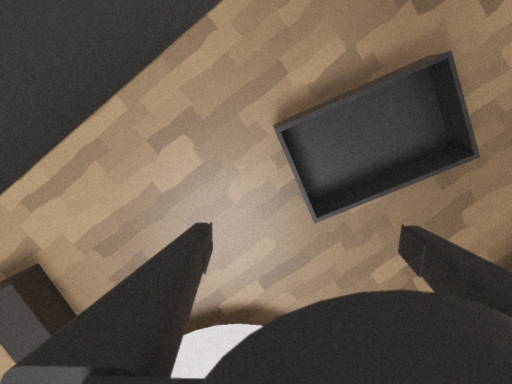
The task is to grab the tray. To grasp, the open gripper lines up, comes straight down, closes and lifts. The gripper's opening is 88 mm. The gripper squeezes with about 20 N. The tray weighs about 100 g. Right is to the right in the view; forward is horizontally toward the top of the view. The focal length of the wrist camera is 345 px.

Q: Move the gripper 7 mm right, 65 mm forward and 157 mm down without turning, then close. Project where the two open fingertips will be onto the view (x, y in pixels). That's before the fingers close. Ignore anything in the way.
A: (243, 93) and (345, 94)

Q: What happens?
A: A finger hits the tray on the way in.

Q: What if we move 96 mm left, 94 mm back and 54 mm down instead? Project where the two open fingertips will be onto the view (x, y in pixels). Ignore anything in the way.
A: (90, 328) and (216, 330)

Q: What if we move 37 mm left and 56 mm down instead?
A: (164, 200) and (305, 202)

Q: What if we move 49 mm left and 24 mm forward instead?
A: (102, 186) and (296, 188)
